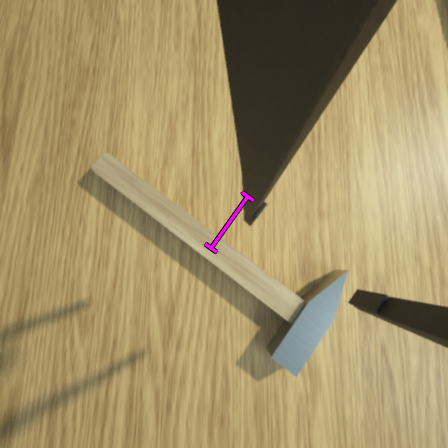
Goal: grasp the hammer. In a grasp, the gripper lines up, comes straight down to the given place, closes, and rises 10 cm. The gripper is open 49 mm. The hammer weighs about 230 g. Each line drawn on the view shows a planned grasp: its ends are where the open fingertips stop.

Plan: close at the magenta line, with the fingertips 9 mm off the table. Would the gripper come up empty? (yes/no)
yes

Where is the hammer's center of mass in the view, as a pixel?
(289, 310)
